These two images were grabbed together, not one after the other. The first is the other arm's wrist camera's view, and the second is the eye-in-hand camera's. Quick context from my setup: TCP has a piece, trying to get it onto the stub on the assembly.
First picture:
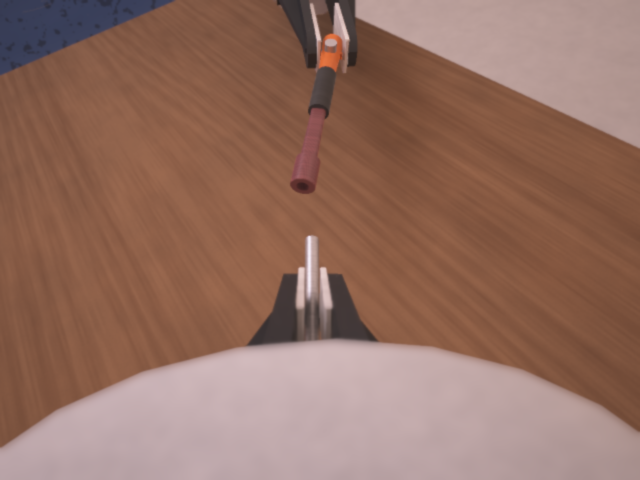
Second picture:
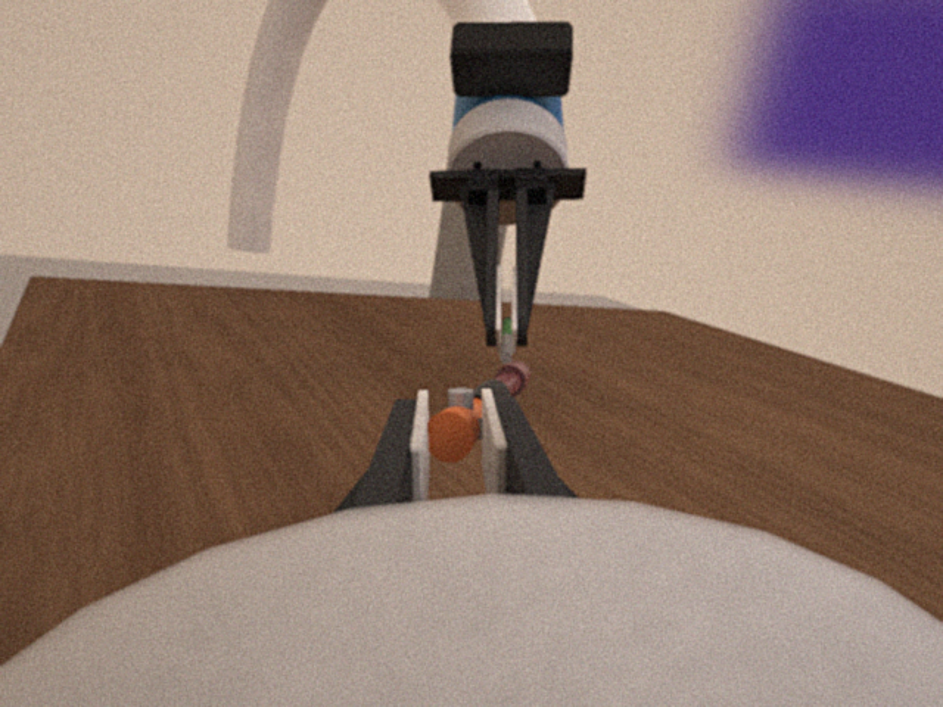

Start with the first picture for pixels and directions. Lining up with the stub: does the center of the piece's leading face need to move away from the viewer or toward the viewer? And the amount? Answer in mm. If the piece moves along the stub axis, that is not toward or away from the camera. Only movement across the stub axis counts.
2 mm toward
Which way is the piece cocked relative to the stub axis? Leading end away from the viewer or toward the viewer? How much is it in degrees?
3° away
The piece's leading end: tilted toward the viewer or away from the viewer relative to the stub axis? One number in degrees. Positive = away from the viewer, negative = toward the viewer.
3
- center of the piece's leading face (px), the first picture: [302, 186]
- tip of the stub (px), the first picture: [311, 239]
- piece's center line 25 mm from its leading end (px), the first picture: [311, 144]
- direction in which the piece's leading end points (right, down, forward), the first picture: [-0.15, 0.86, -0.49]
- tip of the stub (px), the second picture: [506, 358]
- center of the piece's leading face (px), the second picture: [515, 375]
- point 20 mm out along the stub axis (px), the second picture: [505, 366]
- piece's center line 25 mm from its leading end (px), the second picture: [505, 385]
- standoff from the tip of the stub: 29 mm
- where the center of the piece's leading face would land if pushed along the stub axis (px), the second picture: [515, 362]
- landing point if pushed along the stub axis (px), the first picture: [302, 242]
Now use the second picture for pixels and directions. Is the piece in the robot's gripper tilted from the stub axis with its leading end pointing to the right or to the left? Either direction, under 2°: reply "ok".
right
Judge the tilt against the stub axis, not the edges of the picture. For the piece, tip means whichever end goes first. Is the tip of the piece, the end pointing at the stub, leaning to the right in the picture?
Yes
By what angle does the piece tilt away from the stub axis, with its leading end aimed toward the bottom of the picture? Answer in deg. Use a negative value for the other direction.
3
